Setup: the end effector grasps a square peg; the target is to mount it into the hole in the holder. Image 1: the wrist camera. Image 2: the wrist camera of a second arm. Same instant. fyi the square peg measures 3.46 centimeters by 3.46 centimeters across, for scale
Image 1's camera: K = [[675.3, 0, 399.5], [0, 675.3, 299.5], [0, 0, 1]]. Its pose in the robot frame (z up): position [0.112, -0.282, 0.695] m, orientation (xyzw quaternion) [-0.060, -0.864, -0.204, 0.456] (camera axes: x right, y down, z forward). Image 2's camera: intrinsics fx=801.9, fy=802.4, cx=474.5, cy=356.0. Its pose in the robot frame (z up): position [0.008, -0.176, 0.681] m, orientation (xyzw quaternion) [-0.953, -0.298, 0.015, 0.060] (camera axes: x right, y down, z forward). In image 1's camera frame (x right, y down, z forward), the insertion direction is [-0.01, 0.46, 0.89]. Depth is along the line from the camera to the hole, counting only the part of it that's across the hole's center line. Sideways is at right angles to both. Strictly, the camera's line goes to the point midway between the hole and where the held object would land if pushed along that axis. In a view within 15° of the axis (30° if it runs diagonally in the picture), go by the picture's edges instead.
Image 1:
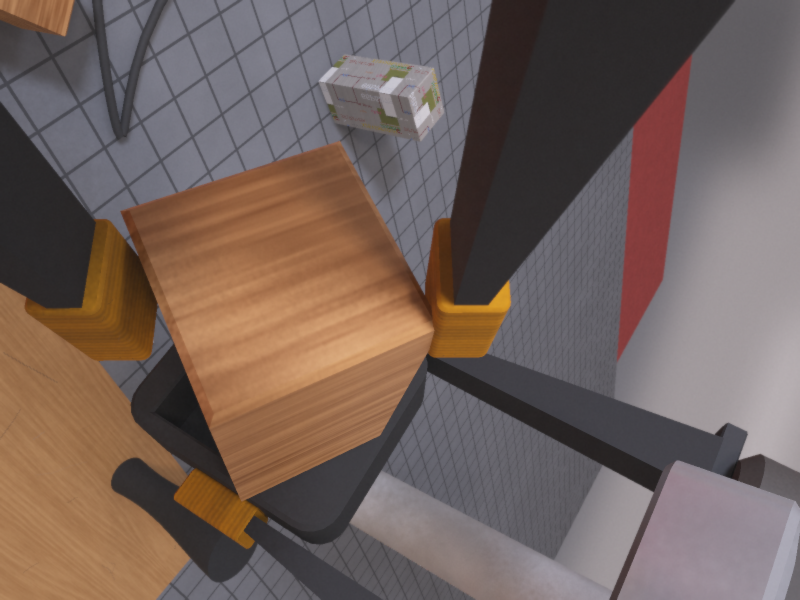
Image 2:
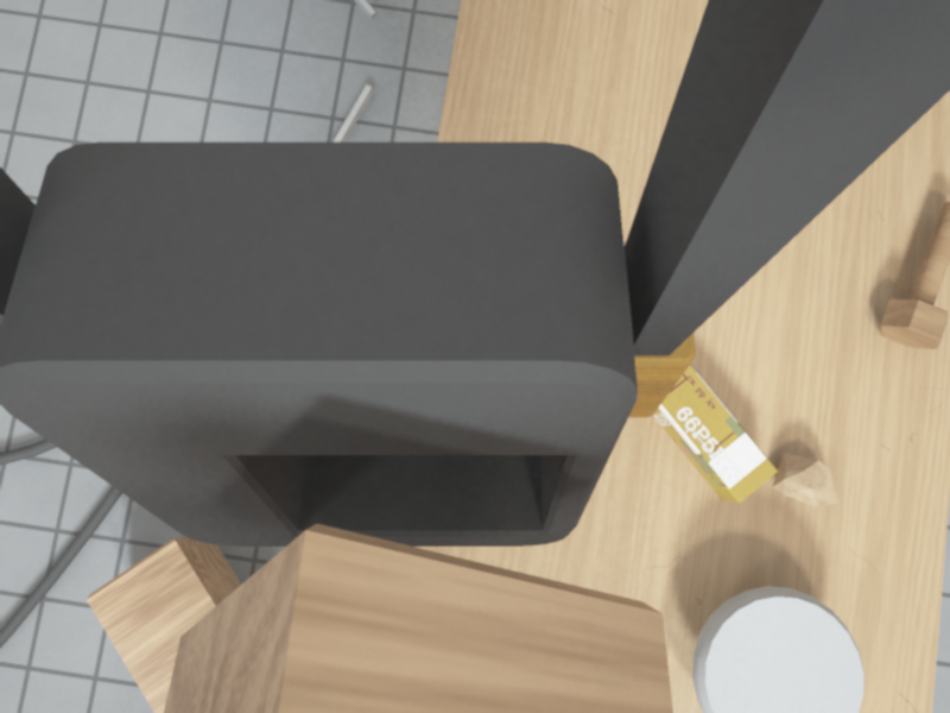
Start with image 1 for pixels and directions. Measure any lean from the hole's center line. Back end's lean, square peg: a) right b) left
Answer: a
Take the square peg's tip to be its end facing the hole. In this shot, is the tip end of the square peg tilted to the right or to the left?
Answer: It's tilted to the left.
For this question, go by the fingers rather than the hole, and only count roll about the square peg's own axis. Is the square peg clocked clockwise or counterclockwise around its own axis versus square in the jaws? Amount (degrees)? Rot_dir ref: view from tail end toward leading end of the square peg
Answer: Counterclockwise, 26°
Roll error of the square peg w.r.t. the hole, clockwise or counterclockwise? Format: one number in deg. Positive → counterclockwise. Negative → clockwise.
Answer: -32
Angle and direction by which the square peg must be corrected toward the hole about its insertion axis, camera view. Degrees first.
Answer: 32° counterclockwise
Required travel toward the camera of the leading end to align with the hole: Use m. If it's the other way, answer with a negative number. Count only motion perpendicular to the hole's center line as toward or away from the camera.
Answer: -0.0133
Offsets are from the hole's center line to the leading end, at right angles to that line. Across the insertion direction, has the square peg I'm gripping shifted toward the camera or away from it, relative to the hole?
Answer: It has shifted toward the camera.
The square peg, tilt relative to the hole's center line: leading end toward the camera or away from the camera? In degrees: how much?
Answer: Away, 7°
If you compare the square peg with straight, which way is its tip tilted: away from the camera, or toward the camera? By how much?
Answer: Away from the camera, 7 degrees
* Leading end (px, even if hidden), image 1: (283, 402)
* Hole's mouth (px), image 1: (248, 389)
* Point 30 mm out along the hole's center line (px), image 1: (223, 343)
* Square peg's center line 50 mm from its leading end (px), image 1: (282, 324)
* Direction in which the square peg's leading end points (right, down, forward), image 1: [-0.15, 0.40, 0.90]
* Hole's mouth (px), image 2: (411, 502)
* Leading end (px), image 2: (407, 613)
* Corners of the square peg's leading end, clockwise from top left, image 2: (198, 623), (316, 523), (642, 601), (463, 669)
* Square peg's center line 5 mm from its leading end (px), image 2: (403, 666)
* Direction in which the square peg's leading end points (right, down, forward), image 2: [0.02, -0.83, 0.56]
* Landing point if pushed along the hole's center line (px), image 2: (412, 465)
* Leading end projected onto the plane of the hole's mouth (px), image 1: (291, 421)
